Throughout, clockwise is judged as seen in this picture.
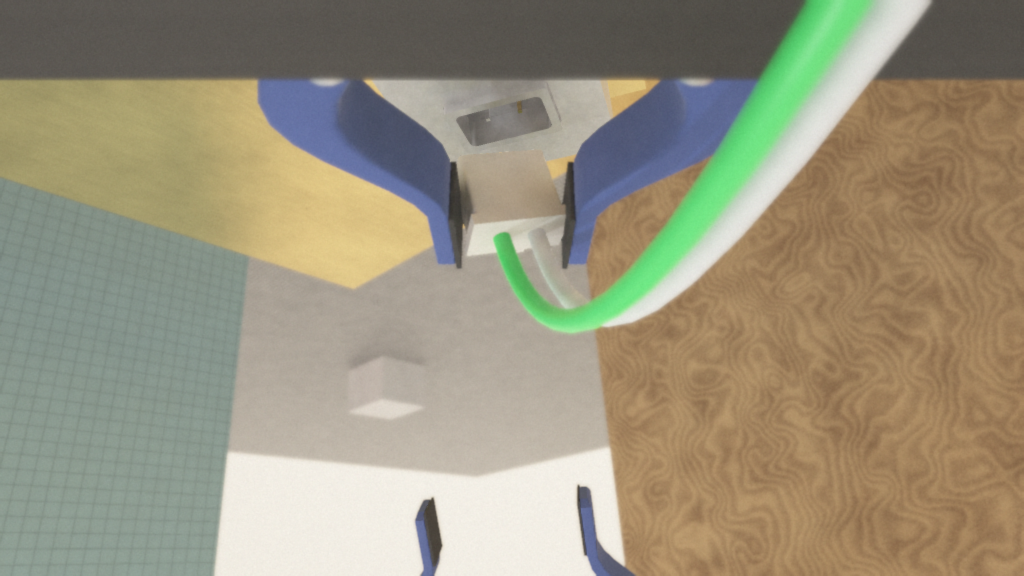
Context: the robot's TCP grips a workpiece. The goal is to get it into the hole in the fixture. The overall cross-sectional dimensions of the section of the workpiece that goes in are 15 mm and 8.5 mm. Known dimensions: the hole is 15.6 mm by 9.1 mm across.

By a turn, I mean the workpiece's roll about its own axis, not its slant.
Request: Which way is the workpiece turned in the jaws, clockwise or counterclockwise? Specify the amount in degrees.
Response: Clockwise, 11 deg
